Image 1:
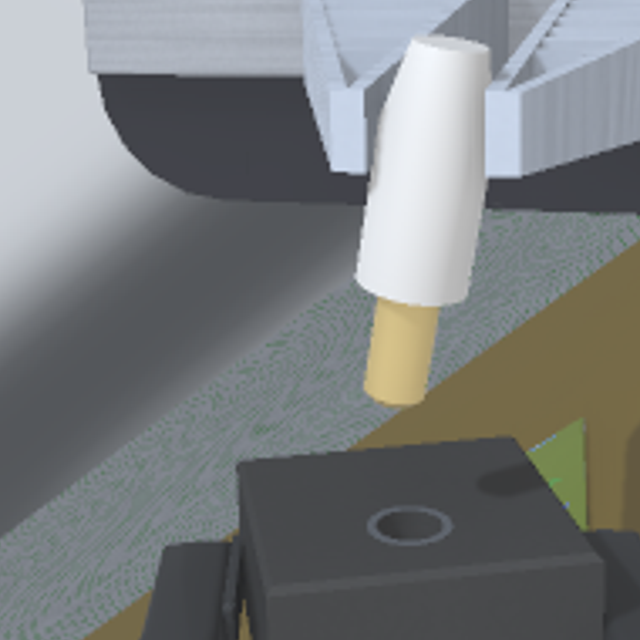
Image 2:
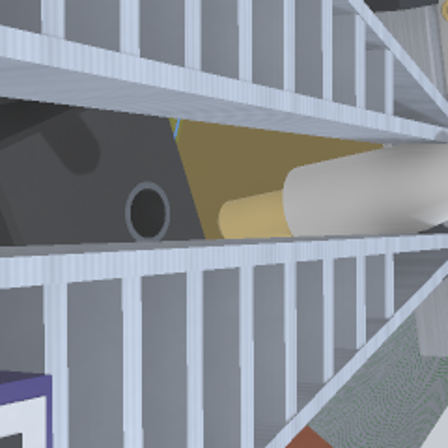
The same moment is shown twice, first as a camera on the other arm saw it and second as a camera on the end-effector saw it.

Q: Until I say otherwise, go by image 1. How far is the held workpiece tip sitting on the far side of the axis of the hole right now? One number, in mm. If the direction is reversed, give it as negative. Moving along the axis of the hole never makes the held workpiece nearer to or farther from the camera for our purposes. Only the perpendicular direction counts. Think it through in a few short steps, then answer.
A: Image 1: tip at (393, 399), hole at (409, 525)
Image 2: tip at (228, 225), hole at (148, 213)
Let g be the gap along the axis, d the offset away from image 1's camera, and s the offset to the right in image 1
s ≈ -1.3 mm
In image 1 it looks 11.1 mm out along the axis: 0.9 g + 0.45 d = 11.1
In image 2 it looks 8.9 mm out along the axis: 0.75 g - 0.65 d - 0.15 s = 8.9
Solving: g = 12.1 mm, d = 0.5 mm
Answer: 0.5
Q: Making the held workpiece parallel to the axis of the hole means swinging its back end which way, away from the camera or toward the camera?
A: Away
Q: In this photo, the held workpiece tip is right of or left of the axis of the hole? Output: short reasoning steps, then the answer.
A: Tip at (393, 399), hole at (409, 525)
Gap along the axis ≈ 12.1 mm
Pushed straight in, it lands at (395, 523)
Its miss has a component of 14.3 px left
Scale that way ≈ 10.96 px/mm
Offset = 14.3 / 10.96 = 1.3 mm
Answer: Left
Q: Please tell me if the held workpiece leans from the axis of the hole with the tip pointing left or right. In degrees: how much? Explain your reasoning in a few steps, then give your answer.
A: Tip at (393, 399)
30 mm back along its center line: (446, 68)
If it were straight, that would be at (386, 61)
The difference has a component of 59.4 px right
At about 12.14 px/mm, that's 59.4 / 12.14 = 4.9 mm
Its back end leans asin(4.9 / 30) = 9° that way, so its tip points left
Answer: Left, 9°
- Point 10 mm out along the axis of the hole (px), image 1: (408, 423)
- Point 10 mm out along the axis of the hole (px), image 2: (214, 213)
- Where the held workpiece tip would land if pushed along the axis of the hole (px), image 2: (147, 224)
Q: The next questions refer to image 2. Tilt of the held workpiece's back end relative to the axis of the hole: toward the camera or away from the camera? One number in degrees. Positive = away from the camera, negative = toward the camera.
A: 1
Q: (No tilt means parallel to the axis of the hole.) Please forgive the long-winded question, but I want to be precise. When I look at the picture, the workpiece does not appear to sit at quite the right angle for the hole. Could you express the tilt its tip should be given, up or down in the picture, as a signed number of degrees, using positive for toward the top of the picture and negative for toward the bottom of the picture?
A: +10°
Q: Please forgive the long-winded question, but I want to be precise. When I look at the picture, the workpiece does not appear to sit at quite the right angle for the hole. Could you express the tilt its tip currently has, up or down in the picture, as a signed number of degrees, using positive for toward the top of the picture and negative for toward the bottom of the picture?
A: -10°
